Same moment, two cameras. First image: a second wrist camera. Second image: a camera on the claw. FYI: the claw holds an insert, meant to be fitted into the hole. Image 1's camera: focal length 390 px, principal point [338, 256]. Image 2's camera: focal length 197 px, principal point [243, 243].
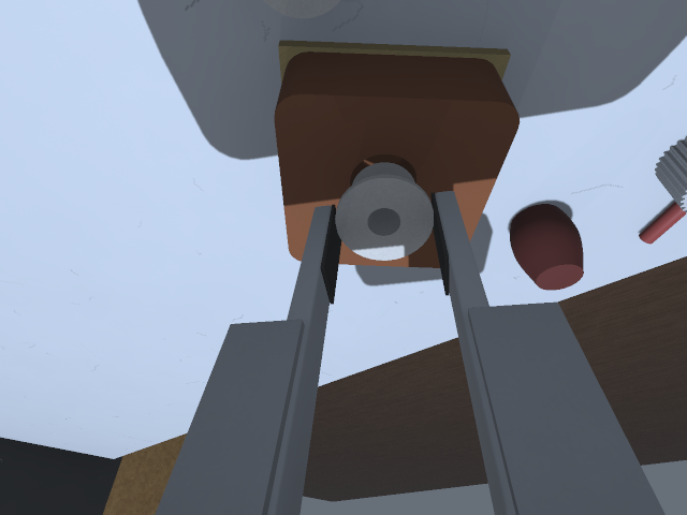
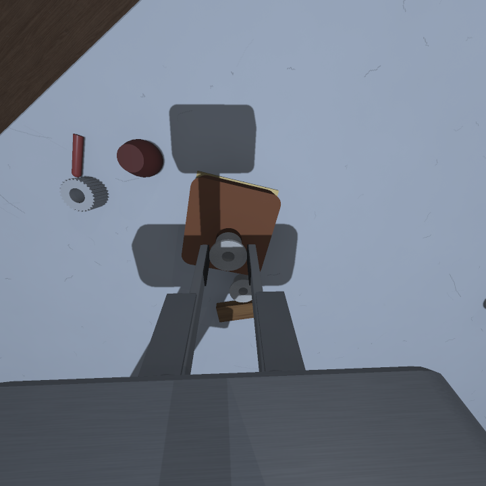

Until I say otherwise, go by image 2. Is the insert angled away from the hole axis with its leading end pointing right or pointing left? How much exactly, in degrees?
Left, 2 degrees
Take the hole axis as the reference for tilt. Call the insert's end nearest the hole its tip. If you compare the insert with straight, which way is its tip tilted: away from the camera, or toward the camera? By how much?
Toward the camera, 12 degrees
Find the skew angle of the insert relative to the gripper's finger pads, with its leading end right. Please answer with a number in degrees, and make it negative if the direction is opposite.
0
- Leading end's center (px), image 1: [383, 192]
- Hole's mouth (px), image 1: [383, 182]
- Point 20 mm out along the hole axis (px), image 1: [386, 224]
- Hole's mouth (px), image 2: [228, 240]
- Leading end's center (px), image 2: [228, 243]
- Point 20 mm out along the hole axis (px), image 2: [227, 250]
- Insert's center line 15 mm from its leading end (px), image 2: [228, 254]
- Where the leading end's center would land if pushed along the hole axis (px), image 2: [228, 240]
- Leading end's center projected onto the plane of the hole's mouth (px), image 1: [382, 181]
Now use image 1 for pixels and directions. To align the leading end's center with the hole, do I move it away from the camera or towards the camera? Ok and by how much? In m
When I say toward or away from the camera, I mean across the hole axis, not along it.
0.000 m
